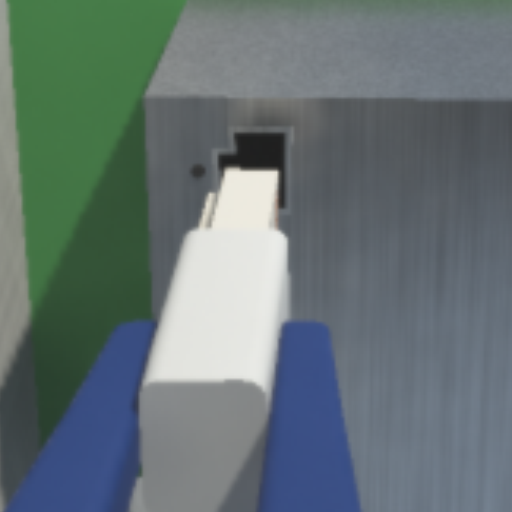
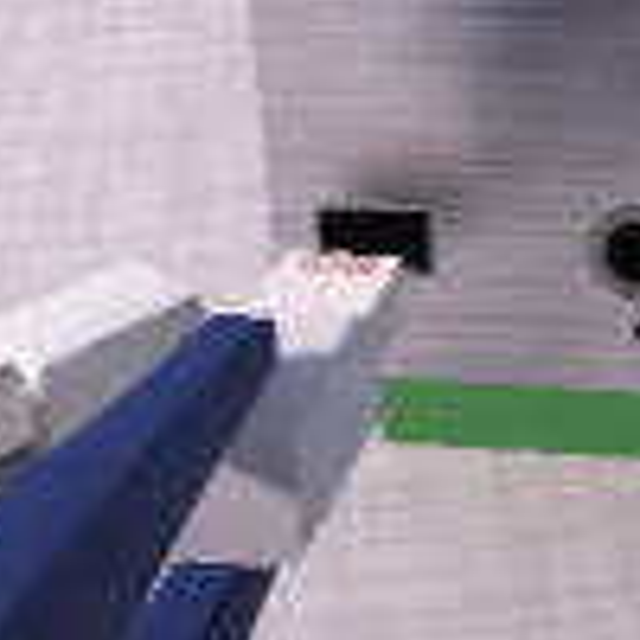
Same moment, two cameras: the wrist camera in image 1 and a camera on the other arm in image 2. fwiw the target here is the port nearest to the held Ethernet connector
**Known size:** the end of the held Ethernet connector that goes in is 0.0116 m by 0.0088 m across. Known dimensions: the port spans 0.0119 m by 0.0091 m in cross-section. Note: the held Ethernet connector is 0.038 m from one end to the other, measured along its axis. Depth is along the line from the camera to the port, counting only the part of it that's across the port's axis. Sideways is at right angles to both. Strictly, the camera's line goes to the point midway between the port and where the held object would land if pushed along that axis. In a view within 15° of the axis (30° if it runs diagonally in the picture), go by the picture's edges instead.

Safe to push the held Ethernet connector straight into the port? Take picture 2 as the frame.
Yes. It's lined up and straight, so push it straight in.
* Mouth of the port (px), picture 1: (260, 170)
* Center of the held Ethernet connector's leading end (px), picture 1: (252, 208)
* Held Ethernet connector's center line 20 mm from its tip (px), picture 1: (230, 316)
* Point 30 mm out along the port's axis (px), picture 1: (229, 323)
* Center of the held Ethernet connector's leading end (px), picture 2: (347, 283)
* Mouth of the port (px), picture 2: (374, 240)
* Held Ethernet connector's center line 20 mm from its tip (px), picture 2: (281, 391)
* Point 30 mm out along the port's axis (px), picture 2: (274, 398)
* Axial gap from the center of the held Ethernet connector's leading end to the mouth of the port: 8.8 mm
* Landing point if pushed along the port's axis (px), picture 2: (374, 240)
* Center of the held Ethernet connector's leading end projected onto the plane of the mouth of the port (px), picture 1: (260, 170)
